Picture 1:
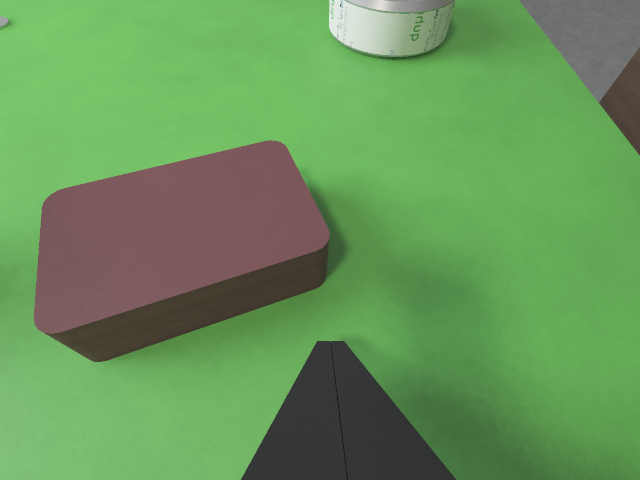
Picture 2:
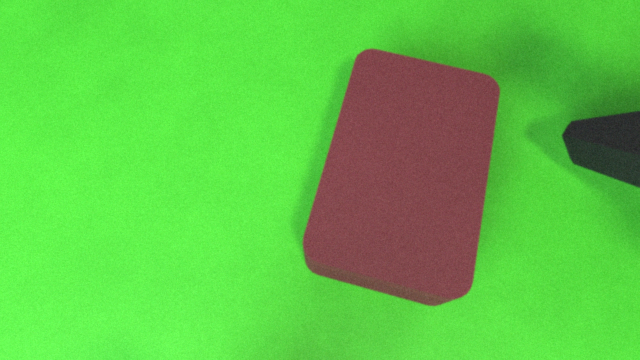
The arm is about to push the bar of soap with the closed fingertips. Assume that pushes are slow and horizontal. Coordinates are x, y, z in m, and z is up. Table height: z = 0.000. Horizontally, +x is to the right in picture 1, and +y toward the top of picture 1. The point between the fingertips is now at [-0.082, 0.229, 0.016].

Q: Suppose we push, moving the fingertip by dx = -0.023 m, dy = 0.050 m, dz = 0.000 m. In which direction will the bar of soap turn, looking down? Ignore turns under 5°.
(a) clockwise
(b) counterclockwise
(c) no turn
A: b
